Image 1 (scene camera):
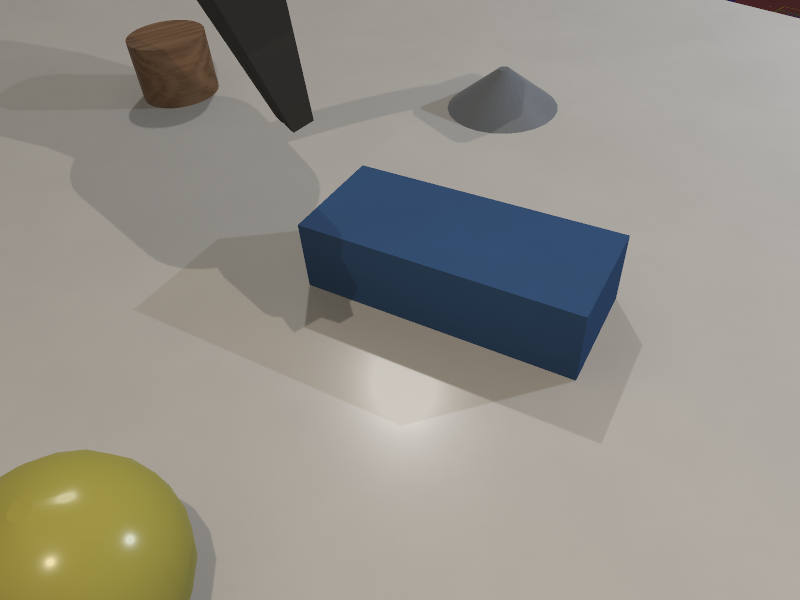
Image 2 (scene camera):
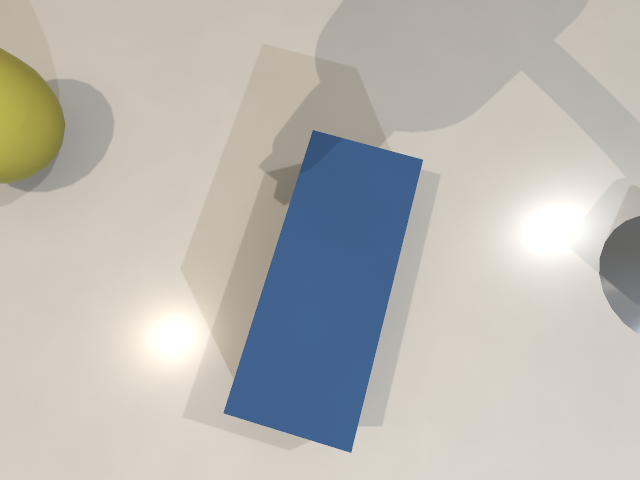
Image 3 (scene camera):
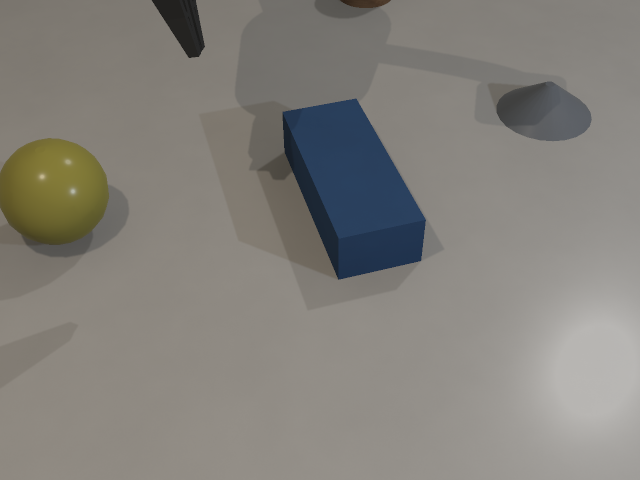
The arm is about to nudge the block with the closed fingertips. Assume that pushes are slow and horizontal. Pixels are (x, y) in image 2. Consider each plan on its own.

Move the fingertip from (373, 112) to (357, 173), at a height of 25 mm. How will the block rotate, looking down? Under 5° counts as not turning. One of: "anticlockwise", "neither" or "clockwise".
neither

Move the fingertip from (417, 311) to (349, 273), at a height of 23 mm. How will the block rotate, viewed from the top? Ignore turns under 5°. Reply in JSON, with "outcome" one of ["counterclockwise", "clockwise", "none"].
{"outcome": "counterclockwise"}

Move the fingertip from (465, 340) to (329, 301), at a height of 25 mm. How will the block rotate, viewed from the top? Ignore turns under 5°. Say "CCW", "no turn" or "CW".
CW

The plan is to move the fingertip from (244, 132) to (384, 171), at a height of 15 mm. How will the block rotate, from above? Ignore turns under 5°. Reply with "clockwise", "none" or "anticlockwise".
clockwise

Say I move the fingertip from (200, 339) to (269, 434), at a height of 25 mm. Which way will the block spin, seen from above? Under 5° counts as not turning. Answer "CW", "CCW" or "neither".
CCW

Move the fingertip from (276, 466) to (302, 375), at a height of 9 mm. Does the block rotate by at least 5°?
No

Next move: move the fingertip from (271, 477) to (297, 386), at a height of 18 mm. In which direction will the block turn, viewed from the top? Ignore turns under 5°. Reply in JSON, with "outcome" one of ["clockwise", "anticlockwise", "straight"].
{"outcome": "straight"}

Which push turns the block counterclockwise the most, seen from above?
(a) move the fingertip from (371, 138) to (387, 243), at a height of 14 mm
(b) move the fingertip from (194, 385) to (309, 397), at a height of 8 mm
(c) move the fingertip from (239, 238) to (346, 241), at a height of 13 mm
(b)
